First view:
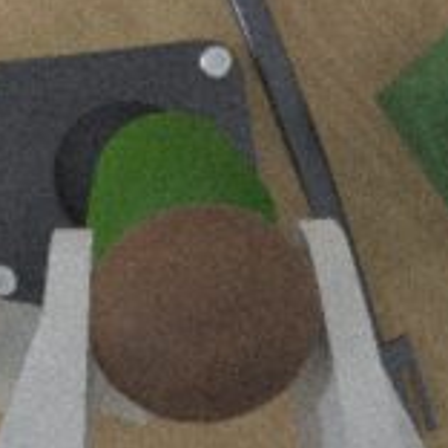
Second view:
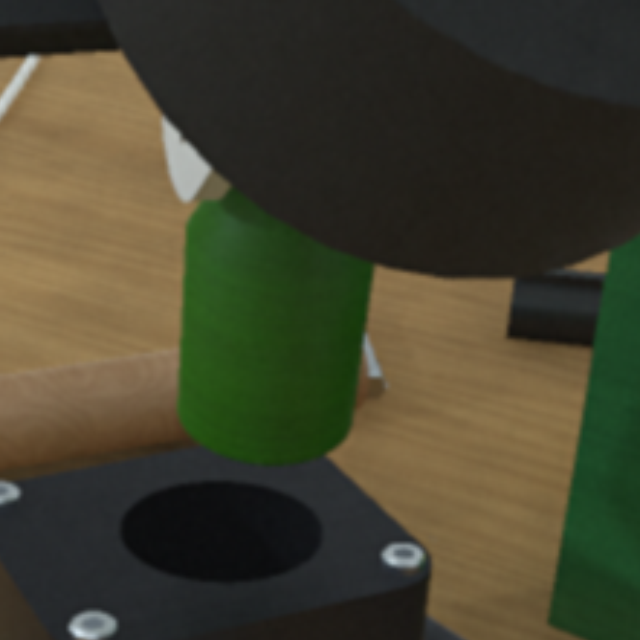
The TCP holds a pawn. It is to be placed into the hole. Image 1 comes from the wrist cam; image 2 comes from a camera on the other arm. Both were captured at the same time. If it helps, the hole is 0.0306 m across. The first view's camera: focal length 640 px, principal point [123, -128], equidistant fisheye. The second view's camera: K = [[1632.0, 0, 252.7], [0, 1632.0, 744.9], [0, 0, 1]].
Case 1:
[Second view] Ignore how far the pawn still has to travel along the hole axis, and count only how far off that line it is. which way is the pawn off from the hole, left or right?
right
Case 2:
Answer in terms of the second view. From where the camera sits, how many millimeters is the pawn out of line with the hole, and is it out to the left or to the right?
5.9 mm, to the right
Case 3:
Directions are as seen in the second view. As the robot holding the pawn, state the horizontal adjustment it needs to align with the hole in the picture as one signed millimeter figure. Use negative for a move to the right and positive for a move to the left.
+5.9 mm
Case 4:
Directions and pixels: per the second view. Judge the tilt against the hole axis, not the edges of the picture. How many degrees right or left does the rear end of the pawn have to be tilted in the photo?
2° left.
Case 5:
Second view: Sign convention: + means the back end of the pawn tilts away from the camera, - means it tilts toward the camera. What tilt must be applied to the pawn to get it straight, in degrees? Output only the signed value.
+9
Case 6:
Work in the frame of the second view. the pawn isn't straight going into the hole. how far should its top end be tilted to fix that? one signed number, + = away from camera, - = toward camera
+9°
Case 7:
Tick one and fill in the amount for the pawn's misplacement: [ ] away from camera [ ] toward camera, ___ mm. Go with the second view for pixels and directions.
Away from camera, 2.6 mm
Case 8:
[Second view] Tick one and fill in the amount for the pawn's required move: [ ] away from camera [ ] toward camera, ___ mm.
Toward camera, 2.6 mm
